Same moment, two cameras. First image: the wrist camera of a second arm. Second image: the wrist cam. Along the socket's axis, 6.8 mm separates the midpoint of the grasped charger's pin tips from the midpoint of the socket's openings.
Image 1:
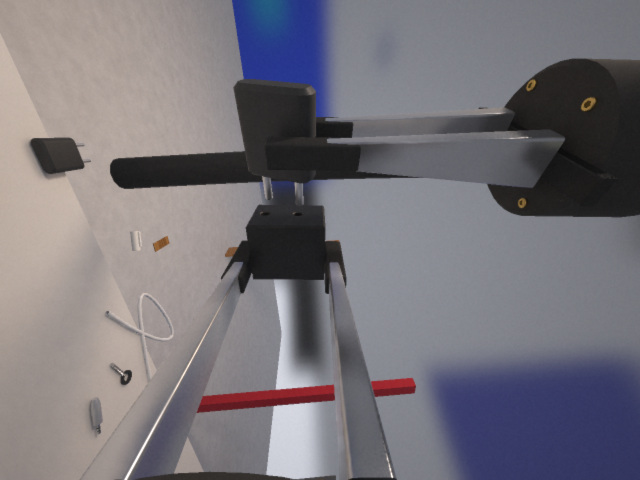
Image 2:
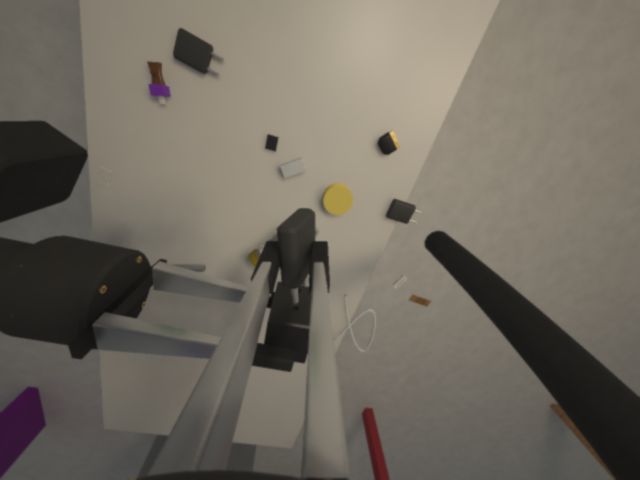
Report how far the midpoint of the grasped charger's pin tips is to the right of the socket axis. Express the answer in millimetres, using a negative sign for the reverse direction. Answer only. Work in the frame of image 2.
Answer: 2.3

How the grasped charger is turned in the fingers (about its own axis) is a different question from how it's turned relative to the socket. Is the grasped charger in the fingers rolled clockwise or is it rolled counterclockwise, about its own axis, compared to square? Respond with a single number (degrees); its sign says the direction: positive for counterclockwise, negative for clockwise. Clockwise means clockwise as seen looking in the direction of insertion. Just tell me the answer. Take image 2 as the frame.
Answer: -18

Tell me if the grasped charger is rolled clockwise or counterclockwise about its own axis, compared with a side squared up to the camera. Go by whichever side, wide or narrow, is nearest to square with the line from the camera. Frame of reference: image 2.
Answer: Clockwise

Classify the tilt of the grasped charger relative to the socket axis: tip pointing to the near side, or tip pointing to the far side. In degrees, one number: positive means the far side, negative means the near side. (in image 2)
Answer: 1

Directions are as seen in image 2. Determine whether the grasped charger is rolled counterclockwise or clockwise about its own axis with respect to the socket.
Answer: Clockwise

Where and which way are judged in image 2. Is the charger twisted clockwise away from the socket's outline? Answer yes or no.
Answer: Yes

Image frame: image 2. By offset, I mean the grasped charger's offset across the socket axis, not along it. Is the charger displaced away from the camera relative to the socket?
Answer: No

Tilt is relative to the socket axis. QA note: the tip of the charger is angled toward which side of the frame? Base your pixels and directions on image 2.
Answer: Right
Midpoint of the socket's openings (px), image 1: (281, 213)
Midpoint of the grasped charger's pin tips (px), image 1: (284, 201)
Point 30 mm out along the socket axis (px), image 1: (278, 160)
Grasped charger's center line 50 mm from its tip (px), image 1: (275, 105)
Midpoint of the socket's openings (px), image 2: (296, 298)
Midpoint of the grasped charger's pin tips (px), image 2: (300, 293)
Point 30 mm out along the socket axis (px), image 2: (303, 264)
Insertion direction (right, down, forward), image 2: [-0.22, 0.86, 0.45]
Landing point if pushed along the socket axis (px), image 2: (298, 300)
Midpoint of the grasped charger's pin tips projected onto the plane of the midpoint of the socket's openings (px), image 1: (284, 212)

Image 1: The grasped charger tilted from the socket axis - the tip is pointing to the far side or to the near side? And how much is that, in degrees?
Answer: Far side, 12 deg

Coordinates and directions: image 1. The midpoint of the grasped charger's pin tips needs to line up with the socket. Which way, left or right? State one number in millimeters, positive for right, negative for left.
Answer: -2.0

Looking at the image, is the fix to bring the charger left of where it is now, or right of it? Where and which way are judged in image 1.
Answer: The fix is to bring it left.
